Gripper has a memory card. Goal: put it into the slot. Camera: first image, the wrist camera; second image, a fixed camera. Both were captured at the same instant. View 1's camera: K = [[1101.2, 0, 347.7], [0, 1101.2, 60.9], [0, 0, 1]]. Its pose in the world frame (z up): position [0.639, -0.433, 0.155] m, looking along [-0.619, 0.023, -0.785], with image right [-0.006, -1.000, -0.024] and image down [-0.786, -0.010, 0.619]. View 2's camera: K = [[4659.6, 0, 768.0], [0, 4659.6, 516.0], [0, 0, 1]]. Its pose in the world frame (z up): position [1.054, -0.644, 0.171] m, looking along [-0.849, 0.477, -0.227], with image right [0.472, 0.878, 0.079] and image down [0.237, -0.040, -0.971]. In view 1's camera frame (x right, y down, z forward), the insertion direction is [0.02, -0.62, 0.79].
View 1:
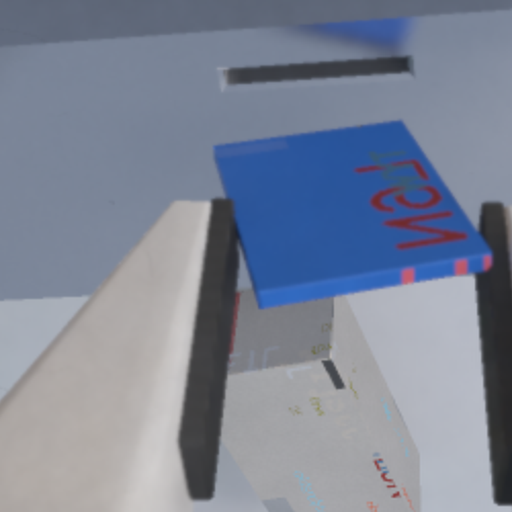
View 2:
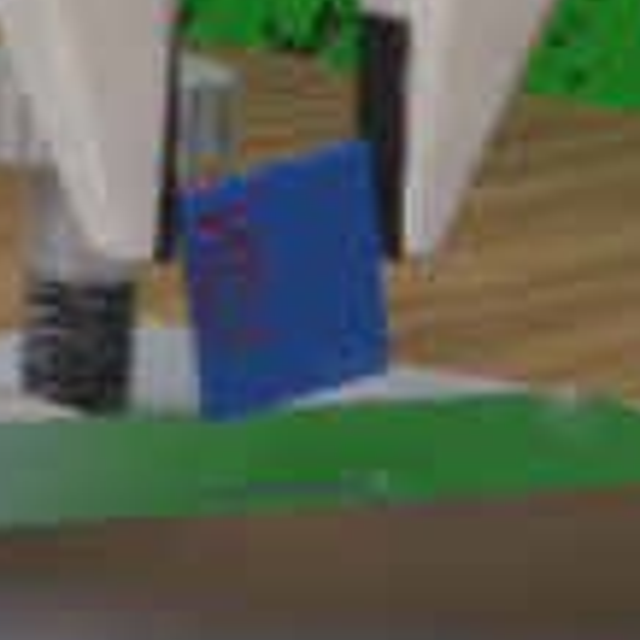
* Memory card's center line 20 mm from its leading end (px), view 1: [348, 220]
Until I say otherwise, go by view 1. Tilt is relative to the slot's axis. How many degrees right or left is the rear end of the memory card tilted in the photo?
14° right.
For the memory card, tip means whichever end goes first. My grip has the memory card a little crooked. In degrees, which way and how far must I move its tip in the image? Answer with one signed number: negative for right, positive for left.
-14°
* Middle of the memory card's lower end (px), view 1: [309, 139]
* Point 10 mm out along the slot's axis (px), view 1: [311, 124]
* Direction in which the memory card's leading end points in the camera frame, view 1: [-0.25, -0.38, 0.89]
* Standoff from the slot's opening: 11.0 mm
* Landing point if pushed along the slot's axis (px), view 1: [313, 83]
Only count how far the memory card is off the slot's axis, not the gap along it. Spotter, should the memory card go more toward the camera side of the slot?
Yes
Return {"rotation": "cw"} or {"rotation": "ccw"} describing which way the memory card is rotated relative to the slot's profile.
{"rotation": "cw"}
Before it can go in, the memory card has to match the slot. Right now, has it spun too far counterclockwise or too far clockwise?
clockwise
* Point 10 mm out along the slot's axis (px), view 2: [299, 406]
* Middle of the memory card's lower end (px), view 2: [297, 395]
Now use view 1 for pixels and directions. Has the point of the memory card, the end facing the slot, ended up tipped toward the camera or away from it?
Away from it
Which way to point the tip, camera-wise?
Toward the camera.
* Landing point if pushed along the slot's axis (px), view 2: [292, 483]
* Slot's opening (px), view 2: [295, 486]
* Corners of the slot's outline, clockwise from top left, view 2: [199, 490], [378, 478], [389, 483], [209, 495]
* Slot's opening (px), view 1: [315, 74]
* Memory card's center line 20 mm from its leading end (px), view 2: [280, 252]
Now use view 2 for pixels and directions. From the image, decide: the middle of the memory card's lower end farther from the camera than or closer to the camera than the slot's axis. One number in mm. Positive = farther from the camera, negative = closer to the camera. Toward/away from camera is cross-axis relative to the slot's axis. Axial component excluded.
1.6
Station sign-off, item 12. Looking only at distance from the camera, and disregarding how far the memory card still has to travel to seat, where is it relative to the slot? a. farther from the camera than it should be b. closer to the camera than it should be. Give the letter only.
a
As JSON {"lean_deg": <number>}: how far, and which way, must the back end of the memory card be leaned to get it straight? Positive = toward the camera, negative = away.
{"lean_deg": -20}
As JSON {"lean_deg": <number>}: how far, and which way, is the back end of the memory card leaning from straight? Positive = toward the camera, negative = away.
{"lean_deg": 20}
